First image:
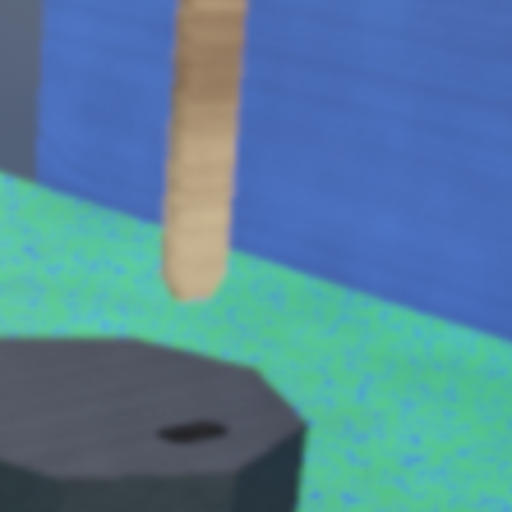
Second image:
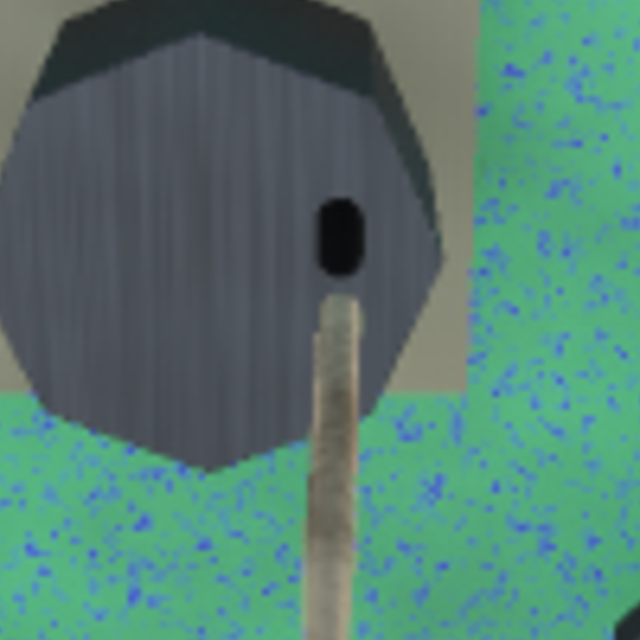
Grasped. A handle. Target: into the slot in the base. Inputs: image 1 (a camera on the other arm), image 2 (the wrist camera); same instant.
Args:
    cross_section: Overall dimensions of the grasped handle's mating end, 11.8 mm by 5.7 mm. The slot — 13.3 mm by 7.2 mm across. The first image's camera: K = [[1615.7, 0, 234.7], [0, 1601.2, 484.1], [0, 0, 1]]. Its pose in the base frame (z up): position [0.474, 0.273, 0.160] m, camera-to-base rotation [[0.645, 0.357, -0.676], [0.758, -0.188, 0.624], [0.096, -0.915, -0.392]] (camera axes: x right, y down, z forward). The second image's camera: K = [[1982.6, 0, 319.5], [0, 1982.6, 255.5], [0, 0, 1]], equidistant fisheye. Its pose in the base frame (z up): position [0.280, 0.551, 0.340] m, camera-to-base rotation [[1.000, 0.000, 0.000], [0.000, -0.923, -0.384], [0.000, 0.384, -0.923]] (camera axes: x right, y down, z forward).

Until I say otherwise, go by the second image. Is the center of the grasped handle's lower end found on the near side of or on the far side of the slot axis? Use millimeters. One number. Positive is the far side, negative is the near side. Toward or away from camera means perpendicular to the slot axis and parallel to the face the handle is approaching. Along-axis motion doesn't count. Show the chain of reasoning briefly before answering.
The second image: leading end at (340, 320), slot at (339, 237)
The first image: leading end at (191, 296), slot at (193, 432)
Let g be the gap along the axis, d the offset away from the second image's camera, and s the offset to the right in the second image
s ≈ -0.3 mm
In the second image it looks 11.7 mm out along the axis: 0.38 g + 0.93 d = 11.7
In the first image it looks 21.9 mm out along the axis: 0.93 g - 0.25 d - 0.27 s = 21.9
Solving: g = 24.2 mm, d = 2.7 mm
=> 2.7
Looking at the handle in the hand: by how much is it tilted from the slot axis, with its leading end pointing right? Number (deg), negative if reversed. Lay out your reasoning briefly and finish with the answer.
Leading end at (340, 320)
50 mm back along its center line: (332, 494)
If it were straight, that would be at (343, 494)
The difference has a component of 11.7 px left
At about 8.43 px/mm, that's 11.7 / 8.43 = 1.4 mm
Its rear end leans asin(1.4 / 50) = 2° that way, so its leading end points right
=> 2
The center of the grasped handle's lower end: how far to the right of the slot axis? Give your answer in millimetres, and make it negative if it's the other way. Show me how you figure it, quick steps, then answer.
Leading end at (340, 320), slot at (339, 237)
Gap along the axis ≈ 24.2 mm
Pushed straight in, it lands at (338, 255)
Its miss has a component of 1.8 px left
Scale that way ≈ 6.57 px/mm
Offset = 1.8 / 6.57 = 0.3 mm
=> -0.3
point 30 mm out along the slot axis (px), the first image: (209, 260)
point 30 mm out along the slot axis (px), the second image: (341, 319)
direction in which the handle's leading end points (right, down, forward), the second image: [0.03, -0.38, 0.92]
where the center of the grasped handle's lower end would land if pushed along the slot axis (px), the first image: (179, 434)
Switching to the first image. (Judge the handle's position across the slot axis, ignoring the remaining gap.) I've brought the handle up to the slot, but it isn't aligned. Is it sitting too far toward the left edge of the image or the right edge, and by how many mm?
The left edge, 2.3 mm
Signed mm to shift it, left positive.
-2.3 mm
